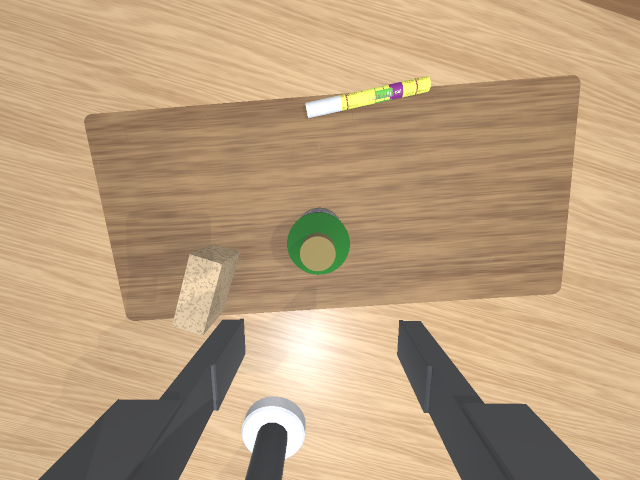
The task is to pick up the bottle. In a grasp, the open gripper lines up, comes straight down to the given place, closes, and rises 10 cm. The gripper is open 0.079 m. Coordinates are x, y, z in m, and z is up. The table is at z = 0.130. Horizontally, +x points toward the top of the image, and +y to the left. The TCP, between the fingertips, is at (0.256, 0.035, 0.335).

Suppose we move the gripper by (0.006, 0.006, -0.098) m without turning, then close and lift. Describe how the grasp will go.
It slips out of the fingers as they lift.

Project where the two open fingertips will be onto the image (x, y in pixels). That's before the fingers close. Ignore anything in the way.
(271, 269) and (360, 270)

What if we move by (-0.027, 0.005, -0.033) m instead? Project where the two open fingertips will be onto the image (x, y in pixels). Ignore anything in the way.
(254, 346) and (374, 347)

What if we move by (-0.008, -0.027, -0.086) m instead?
(307, 290) and (400, 291)

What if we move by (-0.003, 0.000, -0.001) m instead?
(246, 339) and (396, 341)

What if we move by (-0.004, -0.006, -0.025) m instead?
(267, 319) and (395, 320)

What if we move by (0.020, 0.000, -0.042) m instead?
(262, 274) and (381, 275)

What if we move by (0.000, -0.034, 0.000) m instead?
(311, 336) and (464, 337)

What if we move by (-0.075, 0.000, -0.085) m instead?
(277, 362) and (365, 363)
